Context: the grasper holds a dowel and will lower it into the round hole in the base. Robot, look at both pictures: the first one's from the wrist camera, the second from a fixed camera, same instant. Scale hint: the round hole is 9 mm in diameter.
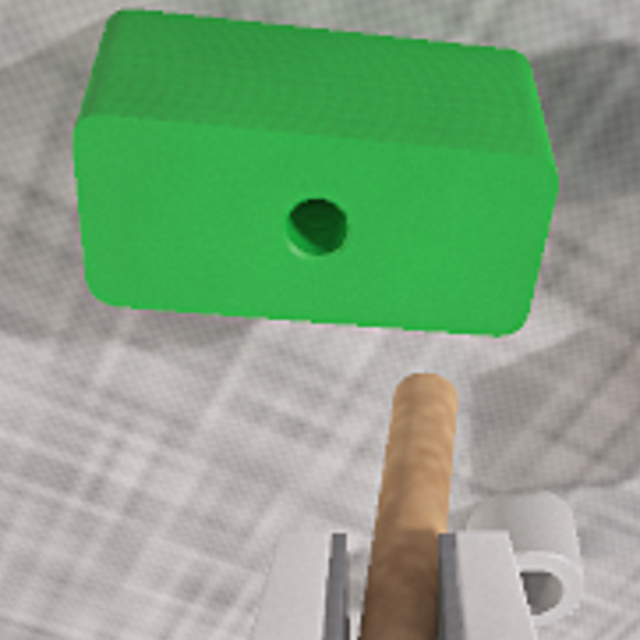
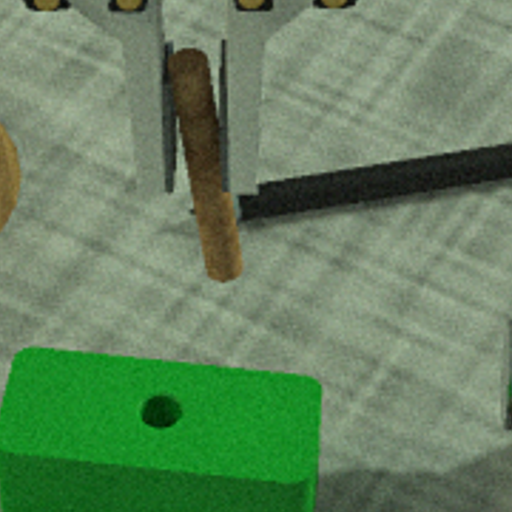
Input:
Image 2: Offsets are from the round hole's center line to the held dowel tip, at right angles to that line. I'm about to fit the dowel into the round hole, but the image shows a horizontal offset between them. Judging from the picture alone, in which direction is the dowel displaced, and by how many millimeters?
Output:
Right, 14 mm.

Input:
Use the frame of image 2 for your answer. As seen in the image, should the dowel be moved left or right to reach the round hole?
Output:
Left

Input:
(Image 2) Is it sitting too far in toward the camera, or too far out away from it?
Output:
Too far out away from it

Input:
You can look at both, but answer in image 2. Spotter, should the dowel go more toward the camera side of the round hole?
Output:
Yes

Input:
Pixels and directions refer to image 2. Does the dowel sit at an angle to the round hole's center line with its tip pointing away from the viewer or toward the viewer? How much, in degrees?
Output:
1 degree toward

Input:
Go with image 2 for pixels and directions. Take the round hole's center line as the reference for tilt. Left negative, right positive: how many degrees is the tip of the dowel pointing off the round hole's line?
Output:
7°

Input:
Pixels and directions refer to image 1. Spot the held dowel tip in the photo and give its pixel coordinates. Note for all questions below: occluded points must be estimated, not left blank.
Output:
(425, 399)

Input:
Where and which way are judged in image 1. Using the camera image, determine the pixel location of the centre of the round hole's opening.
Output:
(317, 230)

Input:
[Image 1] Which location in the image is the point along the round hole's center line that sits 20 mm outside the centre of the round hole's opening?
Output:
(315, 309)

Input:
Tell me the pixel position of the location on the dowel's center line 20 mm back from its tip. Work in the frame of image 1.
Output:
(412, 513)

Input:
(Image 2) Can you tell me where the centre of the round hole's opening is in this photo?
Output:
(160, 410)

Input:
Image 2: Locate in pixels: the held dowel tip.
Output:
(224, 268)

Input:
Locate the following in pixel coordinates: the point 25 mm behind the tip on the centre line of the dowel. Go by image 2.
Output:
(209, 182)

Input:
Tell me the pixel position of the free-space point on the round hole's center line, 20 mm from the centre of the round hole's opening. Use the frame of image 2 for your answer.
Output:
(159, 350)

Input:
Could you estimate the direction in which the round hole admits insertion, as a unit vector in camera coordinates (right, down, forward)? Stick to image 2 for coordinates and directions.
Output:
[-0.01, 0.69, 0.72]

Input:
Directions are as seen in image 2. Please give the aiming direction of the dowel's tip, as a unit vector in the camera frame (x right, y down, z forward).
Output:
[0.12, 0.70, 0.70]

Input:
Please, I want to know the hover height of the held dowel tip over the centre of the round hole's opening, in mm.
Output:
43

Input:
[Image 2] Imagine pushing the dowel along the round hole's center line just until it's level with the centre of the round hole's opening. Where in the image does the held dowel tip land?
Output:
(224, 401)

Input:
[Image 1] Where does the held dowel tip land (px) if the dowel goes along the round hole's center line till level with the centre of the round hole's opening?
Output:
(410, 210)

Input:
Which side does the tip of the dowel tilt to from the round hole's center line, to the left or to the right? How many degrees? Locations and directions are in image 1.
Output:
7 degrees right

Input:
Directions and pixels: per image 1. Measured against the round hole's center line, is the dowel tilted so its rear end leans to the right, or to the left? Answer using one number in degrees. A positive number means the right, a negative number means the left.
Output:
-7
